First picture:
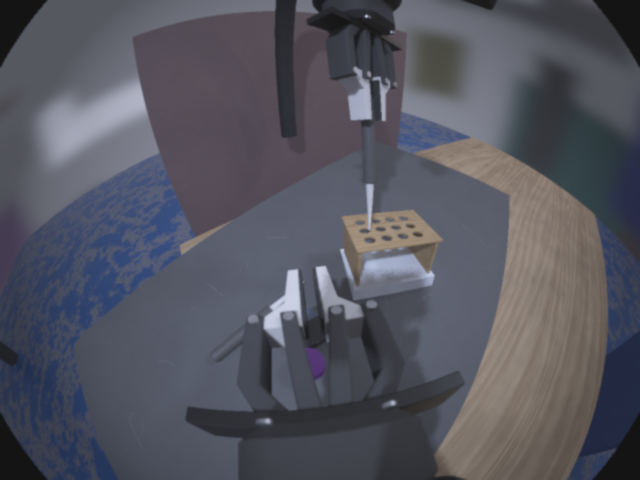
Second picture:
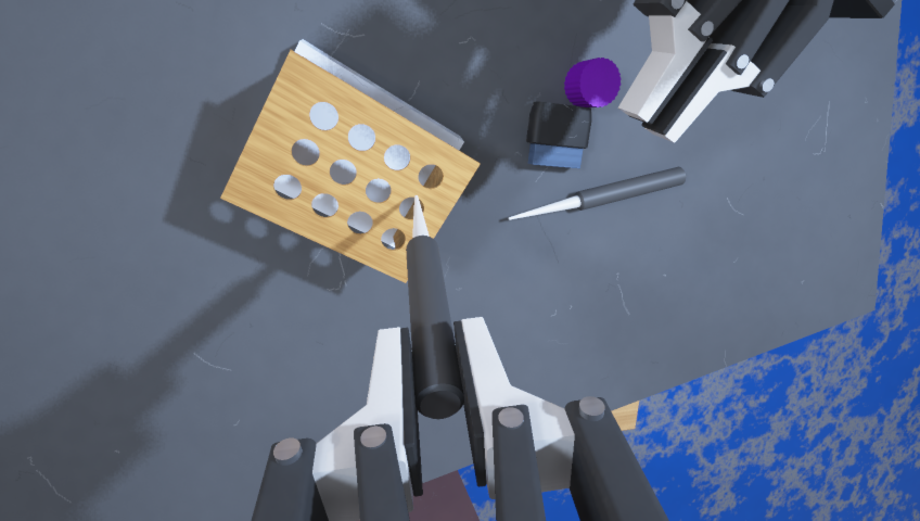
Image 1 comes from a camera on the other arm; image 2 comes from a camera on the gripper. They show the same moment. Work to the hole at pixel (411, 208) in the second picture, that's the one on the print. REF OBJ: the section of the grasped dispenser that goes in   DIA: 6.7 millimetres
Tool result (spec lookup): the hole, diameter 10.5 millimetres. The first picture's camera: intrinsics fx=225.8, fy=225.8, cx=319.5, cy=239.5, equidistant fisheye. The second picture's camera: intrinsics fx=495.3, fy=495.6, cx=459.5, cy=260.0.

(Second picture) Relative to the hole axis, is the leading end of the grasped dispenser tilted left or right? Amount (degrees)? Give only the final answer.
right, 6 degrees

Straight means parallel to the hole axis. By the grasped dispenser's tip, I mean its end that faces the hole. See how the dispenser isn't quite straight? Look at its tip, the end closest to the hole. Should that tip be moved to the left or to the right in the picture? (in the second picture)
Left

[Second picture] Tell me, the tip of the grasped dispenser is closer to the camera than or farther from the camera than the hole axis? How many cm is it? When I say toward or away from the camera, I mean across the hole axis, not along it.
closer, 0.59 cm

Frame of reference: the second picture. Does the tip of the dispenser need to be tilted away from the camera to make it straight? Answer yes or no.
yes

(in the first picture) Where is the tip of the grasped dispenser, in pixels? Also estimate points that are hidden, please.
[369, 229]

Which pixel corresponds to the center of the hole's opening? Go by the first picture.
[364, 230]

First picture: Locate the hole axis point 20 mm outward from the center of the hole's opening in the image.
[365, 210]

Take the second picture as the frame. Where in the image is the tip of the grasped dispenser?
[416, 196]

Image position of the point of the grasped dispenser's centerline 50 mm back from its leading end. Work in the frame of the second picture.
[423, 260]

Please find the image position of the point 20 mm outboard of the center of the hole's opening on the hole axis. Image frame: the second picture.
[417, 225]

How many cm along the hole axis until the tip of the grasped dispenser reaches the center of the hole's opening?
0.42 cm

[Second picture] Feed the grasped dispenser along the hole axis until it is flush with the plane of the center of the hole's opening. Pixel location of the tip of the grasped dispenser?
[415, 193]

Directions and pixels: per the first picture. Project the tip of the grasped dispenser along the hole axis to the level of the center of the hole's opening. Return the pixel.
[369, 233]
